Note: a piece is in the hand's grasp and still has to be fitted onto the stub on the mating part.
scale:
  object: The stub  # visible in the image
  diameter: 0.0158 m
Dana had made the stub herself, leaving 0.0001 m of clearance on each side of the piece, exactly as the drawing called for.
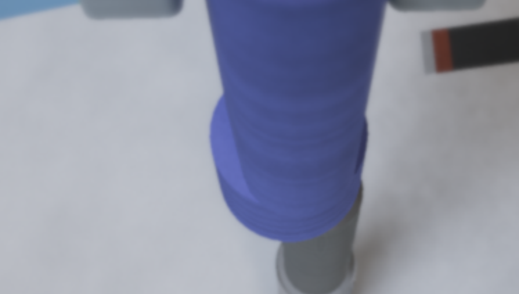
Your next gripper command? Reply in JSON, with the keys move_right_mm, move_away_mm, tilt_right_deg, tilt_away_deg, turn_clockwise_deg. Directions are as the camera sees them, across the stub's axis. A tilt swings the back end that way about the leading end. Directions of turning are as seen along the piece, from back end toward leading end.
{"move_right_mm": 5.6, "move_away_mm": 3.4, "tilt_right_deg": 0, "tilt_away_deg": 0, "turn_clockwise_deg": 0}
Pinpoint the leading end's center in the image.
[290, 170]
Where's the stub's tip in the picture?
[321, 188]
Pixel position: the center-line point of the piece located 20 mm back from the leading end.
[288, 117]
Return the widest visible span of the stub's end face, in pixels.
84
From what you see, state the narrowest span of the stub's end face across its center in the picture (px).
82
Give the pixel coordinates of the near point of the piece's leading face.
[287, 242]
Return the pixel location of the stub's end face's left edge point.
[279, 187]
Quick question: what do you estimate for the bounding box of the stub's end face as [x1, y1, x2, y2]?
[279, 149, 363, 231]
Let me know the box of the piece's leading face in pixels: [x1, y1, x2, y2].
[219, 105, 360, 242]
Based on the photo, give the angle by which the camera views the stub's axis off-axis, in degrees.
20
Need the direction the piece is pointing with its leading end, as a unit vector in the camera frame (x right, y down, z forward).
[-0.01, 0.58, 0.81]
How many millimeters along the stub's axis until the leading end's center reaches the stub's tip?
17.6 mm
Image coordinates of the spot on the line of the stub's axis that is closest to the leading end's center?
[324, 151]
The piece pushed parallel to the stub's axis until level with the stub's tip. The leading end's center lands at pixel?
[290, 205]
